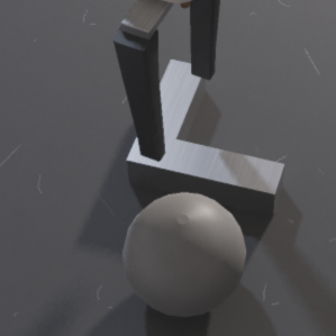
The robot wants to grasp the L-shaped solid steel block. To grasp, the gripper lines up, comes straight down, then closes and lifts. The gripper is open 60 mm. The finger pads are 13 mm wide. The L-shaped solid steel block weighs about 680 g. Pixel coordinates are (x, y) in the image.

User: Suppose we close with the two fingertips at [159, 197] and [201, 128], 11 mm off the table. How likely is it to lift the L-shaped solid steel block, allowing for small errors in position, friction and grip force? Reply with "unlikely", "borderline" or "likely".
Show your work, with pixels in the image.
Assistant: Way in: clear.
The fingers overlap it by 13 mm from their tips.
Width at the pads: 24 mm
Once gripped, the pads press on it head-on.
Weight: about 680 g
Center of mass: [192, 147], 19 mm horizontally from the middle of where it's gripped
The pads can hold that.
Answer: likely
